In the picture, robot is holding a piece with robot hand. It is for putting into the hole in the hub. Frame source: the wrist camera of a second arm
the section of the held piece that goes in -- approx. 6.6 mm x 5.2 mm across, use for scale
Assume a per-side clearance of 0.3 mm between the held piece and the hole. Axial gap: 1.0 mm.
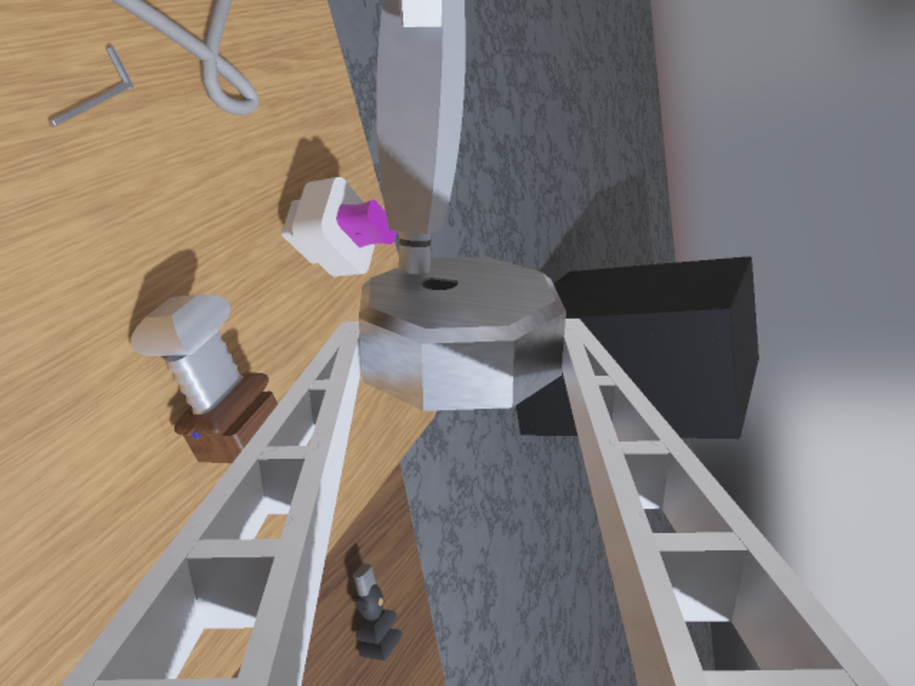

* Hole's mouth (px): x=439, y=283
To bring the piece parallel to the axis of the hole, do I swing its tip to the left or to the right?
Right
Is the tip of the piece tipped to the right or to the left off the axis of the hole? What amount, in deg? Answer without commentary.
Left, 4°
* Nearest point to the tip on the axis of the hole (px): x=439, y=278
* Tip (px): x=413, y=270
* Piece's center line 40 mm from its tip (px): x=422, y=67
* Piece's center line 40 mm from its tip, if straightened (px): x=407, y=68
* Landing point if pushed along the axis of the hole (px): x=414, y=275
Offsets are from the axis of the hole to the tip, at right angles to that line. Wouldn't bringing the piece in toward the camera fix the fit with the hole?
Yes
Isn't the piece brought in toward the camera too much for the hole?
No
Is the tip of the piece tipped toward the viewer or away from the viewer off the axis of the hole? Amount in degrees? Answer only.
Toward, 10°
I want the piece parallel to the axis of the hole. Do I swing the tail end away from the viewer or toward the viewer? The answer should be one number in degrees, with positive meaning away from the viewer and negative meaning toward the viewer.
-10
